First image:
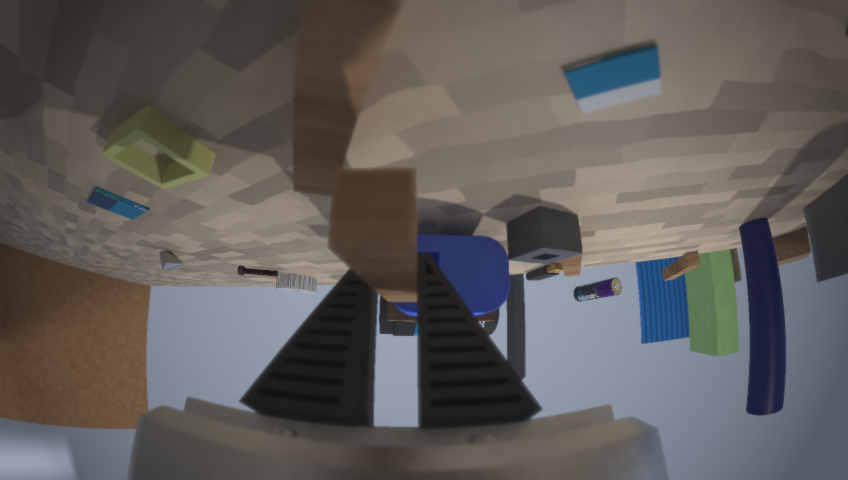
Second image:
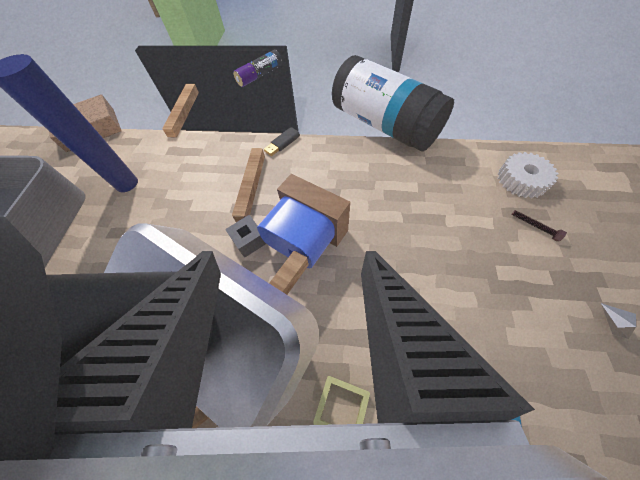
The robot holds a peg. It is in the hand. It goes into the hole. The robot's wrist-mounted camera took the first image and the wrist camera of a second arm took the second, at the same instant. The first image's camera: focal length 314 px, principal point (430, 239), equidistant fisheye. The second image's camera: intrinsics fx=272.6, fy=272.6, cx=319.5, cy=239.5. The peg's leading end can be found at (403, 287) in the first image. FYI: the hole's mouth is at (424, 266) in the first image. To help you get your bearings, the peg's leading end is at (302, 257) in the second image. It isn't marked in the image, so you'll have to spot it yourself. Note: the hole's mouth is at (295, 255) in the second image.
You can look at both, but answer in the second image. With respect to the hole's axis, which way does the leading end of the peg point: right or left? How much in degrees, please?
0°
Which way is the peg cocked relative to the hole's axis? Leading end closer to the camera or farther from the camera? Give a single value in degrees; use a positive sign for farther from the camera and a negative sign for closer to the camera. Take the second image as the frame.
0
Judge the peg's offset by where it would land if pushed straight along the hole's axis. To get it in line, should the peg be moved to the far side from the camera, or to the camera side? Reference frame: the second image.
To the far side from the camera, 12.3 mm.
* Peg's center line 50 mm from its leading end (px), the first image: (394, 264)
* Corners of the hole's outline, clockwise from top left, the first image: (410, 251), (439, 252), (439, 280), (409, 280)
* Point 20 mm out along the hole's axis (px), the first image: (426, 255)
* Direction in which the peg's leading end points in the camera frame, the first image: [-0.04, 0.28, 0.96]
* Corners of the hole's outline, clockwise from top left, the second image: (287, 248), (300, 255), (302, 262), (289, 255)
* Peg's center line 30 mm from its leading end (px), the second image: (278, 288)
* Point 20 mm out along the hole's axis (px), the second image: (280, 274)
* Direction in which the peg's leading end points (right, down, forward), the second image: [0.54, -0.74, 0.39]
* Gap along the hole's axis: 1.4 mm
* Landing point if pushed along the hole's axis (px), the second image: (303, 255)
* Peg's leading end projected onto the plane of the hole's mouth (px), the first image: (403, 287)
